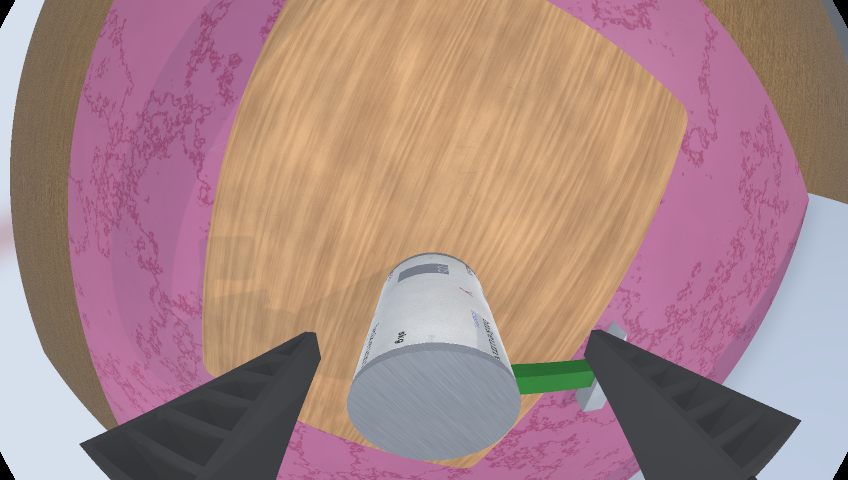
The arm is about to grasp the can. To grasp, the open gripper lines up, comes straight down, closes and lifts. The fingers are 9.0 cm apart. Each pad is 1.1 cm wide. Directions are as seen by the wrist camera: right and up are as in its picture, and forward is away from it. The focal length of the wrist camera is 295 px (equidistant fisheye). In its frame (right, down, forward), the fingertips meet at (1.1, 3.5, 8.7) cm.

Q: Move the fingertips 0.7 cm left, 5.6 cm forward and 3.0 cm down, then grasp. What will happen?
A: It's held firmly, and lifts cleanly.
